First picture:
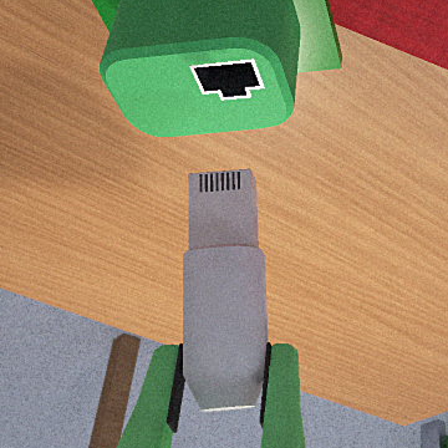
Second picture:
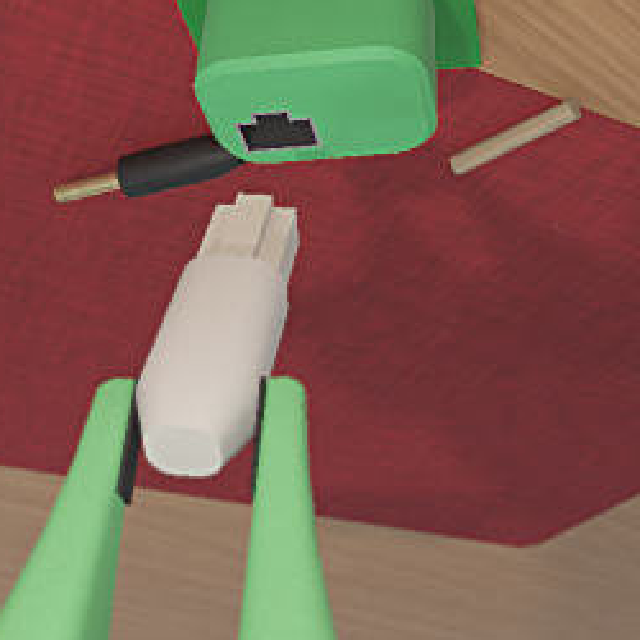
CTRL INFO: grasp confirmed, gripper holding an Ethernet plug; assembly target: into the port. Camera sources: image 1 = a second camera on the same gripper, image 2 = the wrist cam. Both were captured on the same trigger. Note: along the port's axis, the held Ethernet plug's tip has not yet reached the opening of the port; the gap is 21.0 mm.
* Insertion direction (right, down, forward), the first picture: [-0.01, -0.80, 0.60]
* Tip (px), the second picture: (258, 223)
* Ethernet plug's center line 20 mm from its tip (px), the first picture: (225, 279)

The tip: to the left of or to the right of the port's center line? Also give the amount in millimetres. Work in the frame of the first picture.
Right, 2 mm

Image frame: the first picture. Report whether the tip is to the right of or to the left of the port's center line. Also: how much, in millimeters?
Right, 2 mm

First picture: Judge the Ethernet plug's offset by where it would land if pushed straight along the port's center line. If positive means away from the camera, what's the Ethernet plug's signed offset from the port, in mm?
+5 mm
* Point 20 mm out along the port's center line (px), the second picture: (268, 238)
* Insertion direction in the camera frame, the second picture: [-0.01, -0.80, 0.60]
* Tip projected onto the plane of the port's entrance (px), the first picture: (235, 96)

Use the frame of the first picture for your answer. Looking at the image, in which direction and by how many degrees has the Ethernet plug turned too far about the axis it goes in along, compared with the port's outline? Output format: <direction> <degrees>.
clockwise 8
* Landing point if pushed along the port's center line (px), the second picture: (270, 113)
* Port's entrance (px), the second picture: (278, 135)
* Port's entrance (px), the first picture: (227, 77)
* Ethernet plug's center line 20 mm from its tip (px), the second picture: (227, 316)
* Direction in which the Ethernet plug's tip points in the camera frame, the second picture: [0.06, -0.57, 0.82]

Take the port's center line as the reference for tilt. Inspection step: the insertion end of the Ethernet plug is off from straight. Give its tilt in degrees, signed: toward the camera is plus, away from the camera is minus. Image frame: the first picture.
17°

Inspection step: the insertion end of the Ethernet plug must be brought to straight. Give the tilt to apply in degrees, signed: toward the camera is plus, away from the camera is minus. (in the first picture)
-17°
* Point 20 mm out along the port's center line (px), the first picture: (214, 153)
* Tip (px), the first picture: (223, 176)
